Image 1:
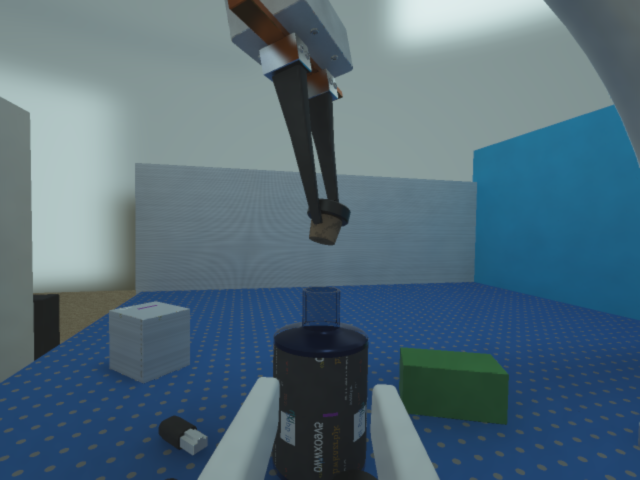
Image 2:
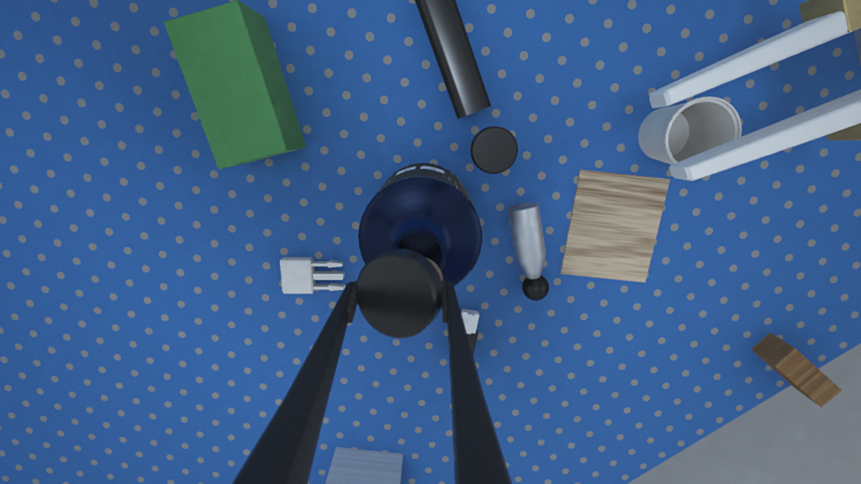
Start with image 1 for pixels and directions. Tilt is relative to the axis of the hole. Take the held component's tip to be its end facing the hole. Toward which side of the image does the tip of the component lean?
Left

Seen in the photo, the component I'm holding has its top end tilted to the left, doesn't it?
No

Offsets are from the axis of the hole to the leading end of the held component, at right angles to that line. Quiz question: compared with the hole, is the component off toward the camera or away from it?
Toward it

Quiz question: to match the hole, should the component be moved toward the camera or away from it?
Away from it

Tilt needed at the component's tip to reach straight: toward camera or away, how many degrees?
Away, 16°

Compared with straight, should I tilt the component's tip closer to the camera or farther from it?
Farther from the camera.
